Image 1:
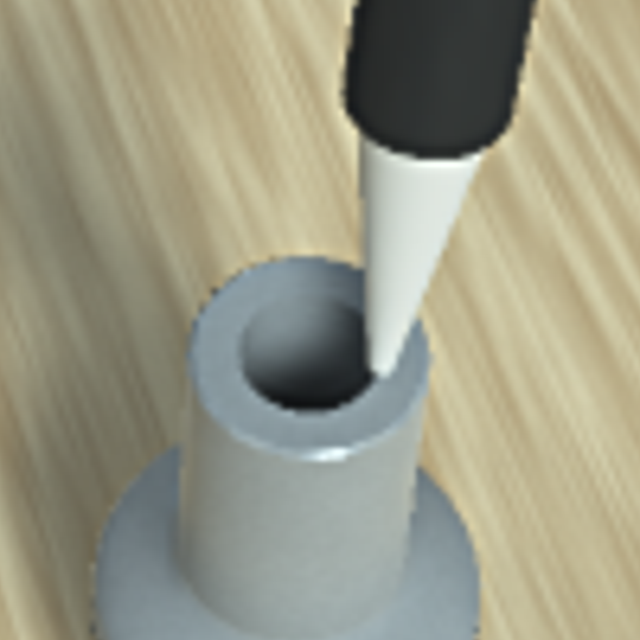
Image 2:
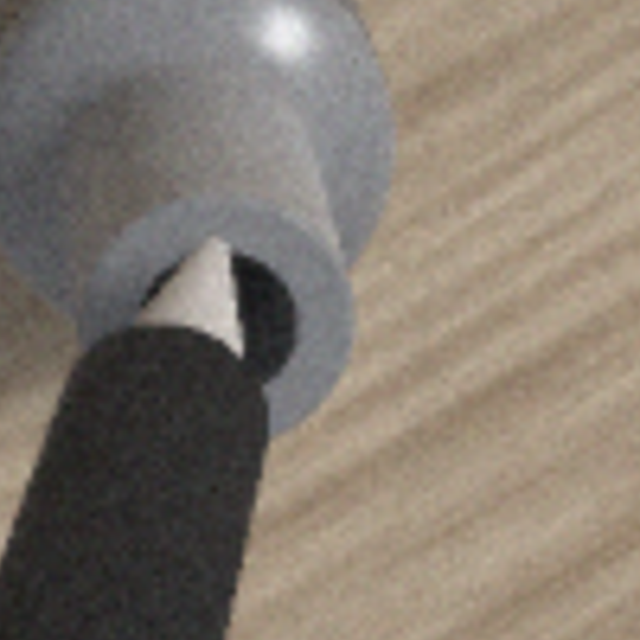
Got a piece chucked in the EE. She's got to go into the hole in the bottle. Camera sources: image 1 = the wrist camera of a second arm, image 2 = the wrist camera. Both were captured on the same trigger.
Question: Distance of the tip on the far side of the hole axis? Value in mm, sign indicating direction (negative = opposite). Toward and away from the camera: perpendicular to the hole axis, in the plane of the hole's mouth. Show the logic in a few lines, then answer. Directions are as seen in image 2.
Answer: Image 2: tip at (213, 252), hole at (217, 327)
Image 1: tip at (380, 364), hole at (309, 353)
Let g be the gap along the axis, d the offset away from image 2's camera, and s the offset to the right in image 2
s ≈ 0.6 mm
In image 2 it looks -4.2 mm out along the axis: 0.39 g + 0.92 d = -4.2
In image 1 it looks -0.3 mm out along the axis: 0.55 g - 0.84 s = -0.3
Solving: g = 0.4 mm, d = -4.7 mm
So: -4.7
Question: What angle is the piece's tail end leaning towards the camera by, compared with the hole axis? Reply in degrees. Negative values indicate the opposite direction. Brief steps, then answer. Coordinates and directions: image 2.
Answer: Tip at (213, 252)
30 mm back along its center line: (150, 466)
If it were straight, that would be at (256, 474)
The difference has a component of 23.0 px towards the camera
At about 18.71 px/mm, that's 23.0 / 18.71 = 1.2 mm
Its tail end leans asin(1.2 / 30) = 2° that way, so its tip points away from the camera
So: 2
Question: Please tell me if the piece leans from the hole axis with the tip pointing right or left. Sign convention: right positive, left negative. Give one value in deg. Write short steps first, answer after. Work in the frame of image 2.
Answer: Tip at (213, 252)
30 mm back along its center line: (150, 466)
If it were straight, that would be at (256, 474)
The difference has a component of 102.1 px left
At about 20.63 px/mm, that's 102.1 / 20.63 = 4.9 mm
Its tail end leans asin(4.9 / 30) = 9° that way, so its tip points right
So: 9
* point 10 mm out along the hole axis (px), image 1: (317, 267)
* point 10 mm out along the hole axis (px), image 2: (230, 397)
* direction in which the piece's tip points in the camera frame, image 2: [0.14, -0.37, 0.92]
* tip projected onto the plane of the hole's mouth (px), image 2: (212, 250)
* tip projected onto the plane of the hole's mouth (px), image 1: (380, 367)
